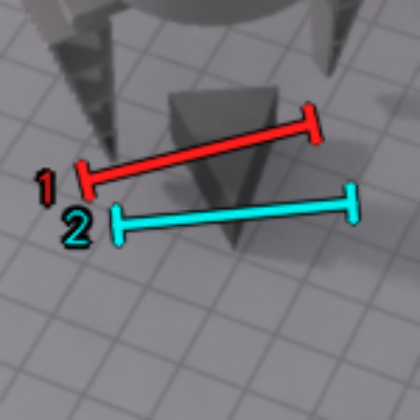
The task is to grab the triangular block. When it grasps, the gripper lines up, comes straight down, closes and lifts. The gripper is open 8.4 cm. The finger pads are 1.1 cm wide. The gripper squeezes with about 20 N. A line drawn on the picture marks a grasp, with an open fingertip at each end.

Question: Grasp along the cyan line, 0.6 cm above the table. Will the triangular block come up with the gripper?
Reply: Yes
